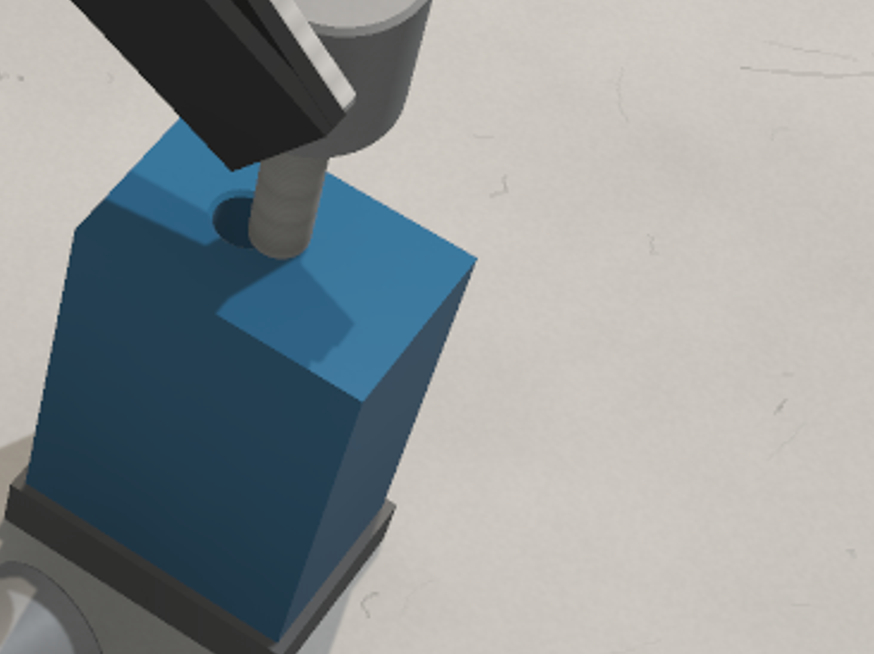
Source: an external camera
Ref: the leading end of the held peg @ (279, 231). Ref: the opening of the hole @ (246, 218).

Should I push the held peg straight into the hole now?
No. Swing the held peg's upper end 2.5° right and 8.5° farther from the camera, pivoting on its tip. Shift the held peg 0.3 cm left and 0.1 cm farther from the camera. Then guide it straight in.
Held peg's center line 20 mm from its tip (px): (307, 99)
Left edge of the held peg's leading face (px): (248, 224)
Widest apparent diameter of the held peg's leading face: 64 px
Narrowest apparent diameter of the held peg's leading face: 53 px
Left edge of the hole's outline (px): (213, 210)
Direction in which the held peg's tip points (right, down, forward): [-0.01, 0.50, 0.87]

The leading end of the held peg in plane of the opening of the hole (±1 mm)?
Yes
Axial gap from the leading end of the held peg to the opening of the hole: 0.1 cm
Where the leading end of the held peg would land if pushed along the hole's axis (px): (278, 236)
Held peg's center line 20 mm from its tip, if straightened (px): (324, 75)
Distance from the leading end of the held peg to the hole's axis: 0.3 cm
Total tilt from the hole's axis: 8.8°
